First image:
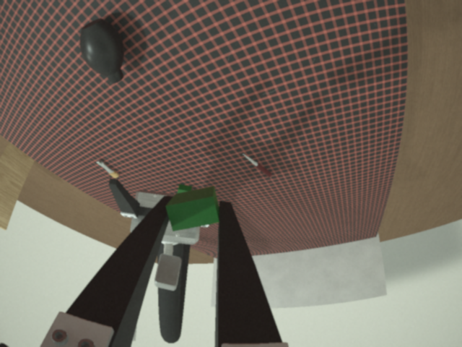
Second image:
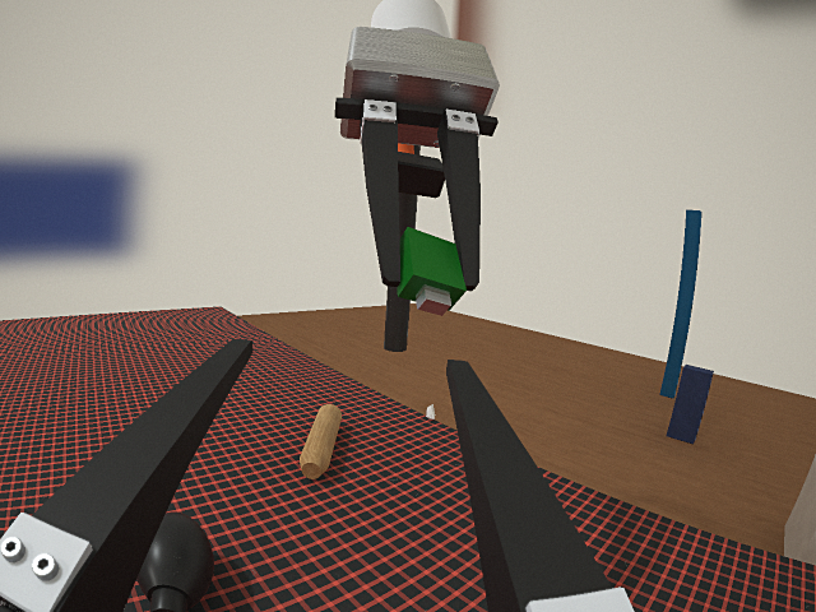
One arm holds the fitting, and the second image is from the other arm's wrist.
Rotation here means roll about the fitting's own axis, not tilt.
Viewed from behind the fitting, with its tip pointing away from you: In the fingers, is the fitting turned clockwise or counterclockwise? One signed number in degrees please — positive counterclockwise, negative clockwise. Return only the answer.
17.6
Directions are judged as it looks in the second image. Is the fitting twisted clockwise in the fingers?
Yes
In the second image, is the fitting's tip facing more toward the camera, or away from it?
Toward
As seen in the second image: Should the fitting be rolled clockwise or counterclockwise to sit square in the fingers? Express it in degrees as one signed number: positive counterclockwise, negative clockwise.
17.6
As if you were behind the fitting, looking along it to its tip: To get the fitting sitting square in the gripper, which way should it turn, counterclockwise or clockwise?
Clockwise
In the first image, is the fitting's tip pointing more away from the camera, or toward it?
Away
